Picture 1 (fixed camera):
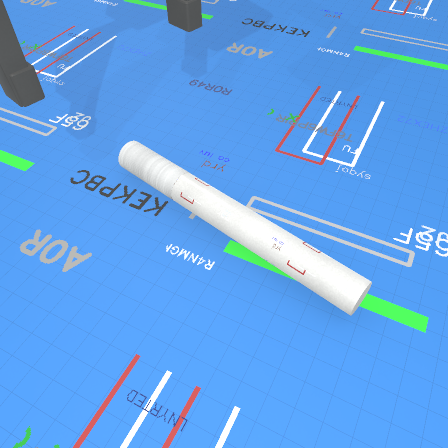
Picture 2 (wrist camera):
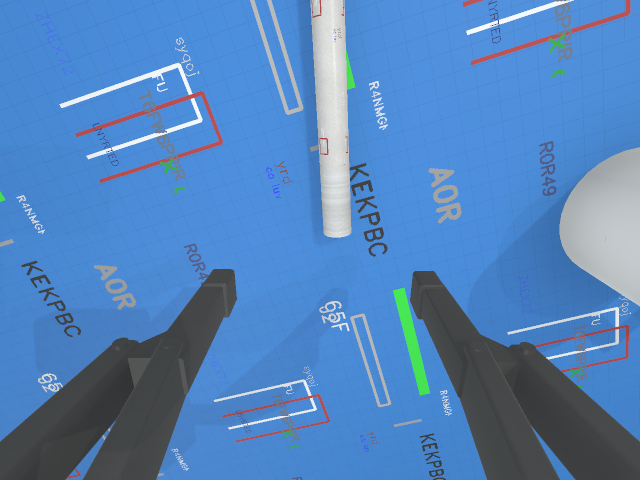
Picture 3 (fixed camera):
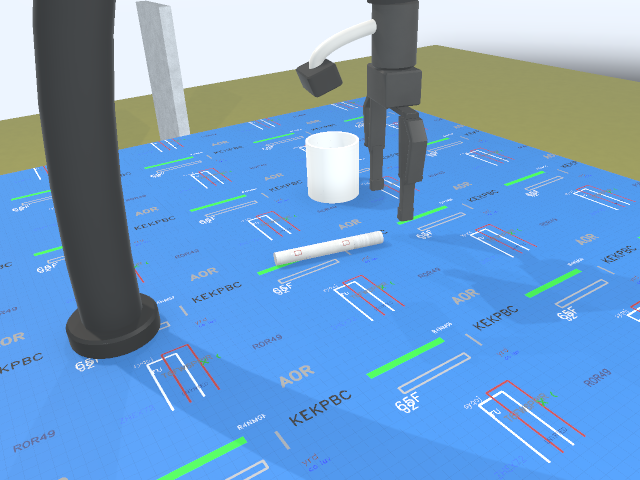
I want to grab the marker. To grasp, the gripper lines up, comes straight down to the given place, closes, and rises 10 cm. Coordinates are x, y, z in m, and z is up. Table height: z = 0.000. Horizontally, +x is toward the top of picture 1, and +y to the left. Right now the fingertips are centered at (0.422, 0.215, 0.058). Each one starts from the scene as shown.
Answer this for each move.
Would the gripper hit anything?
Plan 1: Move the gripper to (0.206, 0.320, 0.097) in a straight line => Yes
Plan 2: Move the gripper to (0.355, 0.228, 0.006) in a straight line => Yes
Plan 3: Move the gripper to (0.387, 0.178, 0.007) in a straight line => No
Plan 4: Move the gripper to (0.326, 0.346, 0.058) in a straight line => Yes
